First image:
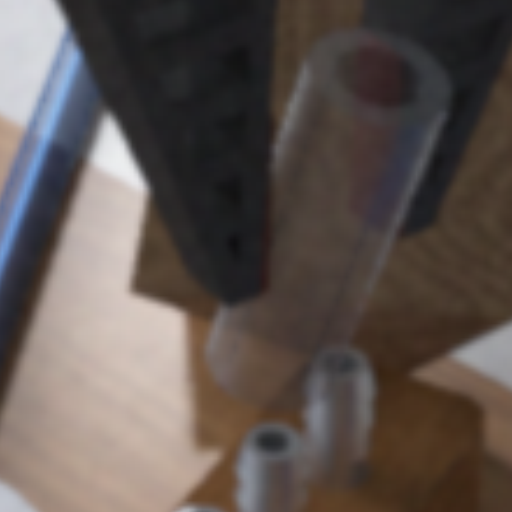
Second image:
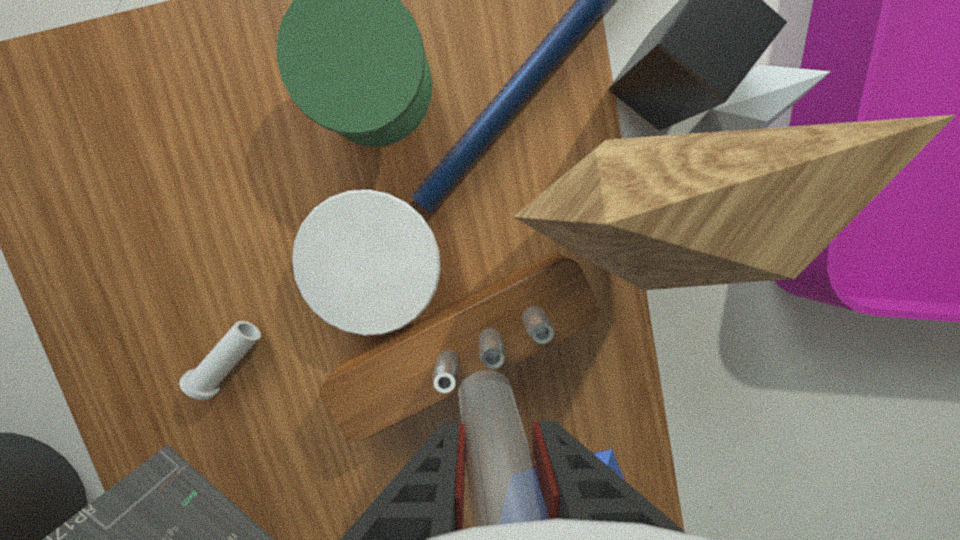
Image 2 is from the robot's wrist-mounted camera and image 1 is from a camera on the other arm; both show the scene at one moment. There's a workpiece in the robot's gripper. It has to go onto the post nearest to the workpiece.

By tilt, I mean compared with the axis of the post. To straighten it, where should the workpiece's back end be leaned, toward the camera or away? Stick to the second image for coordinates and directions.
It should be leaned toward the camera.
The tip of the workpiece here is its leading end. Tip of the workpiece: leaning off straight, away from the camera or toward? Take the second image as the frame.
Toward
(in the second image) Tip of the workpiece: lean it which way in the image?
Right
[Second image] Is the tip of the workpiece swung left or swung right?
It's swung left.
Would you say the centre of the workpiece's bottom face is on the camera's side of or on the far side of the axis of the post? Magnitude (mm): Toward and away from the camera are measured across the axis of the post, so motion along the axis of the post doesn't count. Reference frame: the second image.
far side, 3.0 mm
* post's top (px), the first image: [272, 441]
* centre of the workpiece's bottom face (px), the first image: [269, 365]
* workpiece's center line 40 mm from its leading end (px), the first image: [370, 99]
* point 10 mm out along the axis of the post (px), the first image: [274, 375]
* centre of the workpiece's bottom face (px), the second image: [484, 390]
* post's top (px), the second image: [493, 358]
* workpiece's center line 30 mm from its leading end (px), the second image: [505, 493]
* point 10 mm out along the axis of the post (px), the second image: [495, 371]
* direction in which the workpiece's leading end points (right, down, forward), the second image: [-0.13, -0.40, 0.91]
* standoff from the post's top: 15.0 mm
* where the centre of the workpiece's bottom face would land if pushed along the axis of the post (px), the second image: [483, 368]
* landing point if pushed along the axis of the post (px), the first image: [266, 466]
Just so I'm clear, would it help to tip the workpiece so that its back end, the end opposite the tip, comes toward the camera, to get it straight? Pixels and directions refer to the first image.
No
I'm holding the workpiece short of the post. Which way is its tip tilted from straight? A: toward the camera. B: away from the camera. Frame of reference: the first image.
B
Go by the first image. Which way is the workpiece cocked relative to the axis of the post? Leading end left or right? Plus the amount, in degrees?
left, 14°
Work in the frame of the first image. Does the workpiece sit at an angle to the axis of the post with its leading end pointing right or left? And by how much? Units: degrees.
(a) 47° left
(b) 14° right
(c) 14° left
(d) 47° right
c
